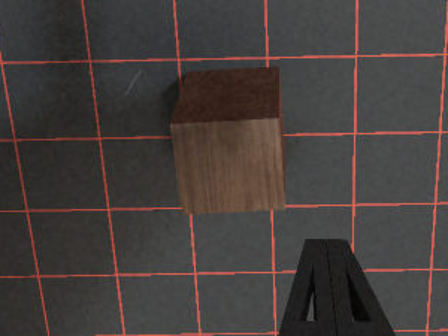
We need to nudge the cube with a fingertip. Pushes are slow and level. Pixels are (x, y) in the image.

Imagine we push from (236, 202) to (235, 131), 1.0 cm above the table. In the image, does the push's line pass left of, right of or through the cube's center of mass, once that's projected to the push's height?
Through it

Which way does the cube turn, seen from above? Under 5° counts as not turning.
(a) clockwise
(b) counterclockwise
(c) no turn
c
